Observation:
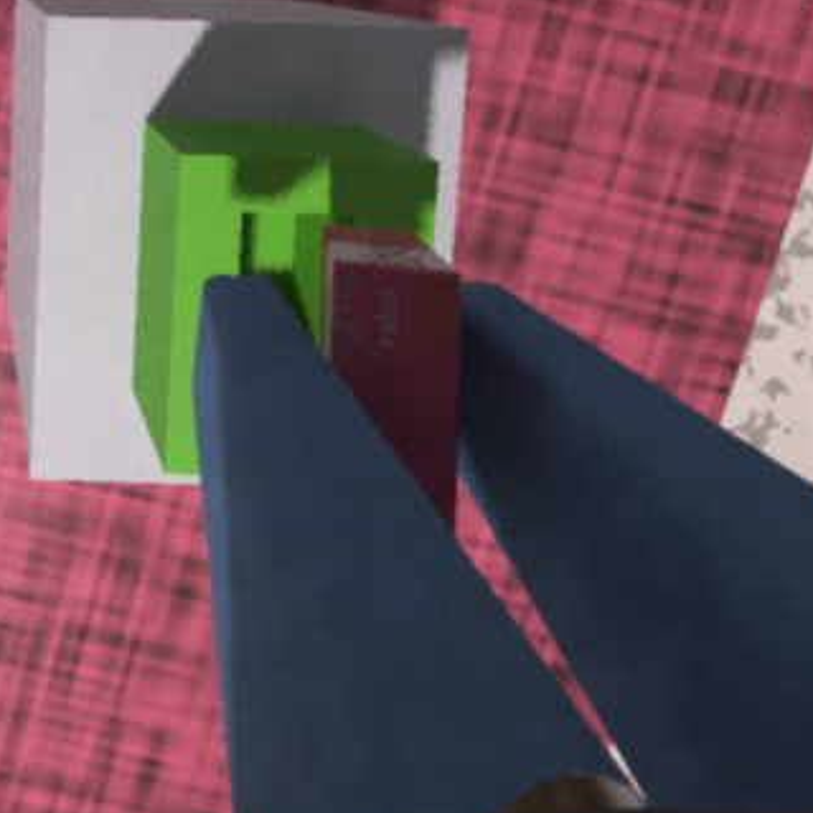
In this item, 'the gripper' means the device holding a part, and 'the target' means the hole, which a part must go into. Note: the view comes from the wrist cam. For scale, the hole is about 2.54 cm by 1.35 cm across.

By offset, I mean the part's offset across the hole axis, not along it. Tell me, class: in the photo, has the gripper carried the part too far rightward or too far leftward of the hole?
It has carried it too far rightward.
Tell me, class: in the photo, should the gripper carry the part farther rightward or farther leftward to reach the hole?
It should carry it farther leftward.
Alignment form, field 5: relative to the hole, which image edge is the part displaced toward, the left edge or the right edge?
Right edge
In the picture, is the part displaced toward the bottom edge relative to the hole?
No
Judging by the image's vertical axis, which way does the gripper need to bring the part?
Down
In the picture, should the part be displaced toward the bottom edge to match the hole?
Yes
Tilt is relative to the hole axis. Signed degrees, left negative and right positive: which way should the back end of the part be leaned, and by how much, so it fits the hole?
+18°
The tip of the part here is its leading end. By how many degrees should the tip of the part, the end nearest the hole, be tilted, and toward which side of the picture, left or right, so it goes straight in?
18° to the left
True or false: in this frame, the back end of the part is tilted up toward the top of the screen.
True
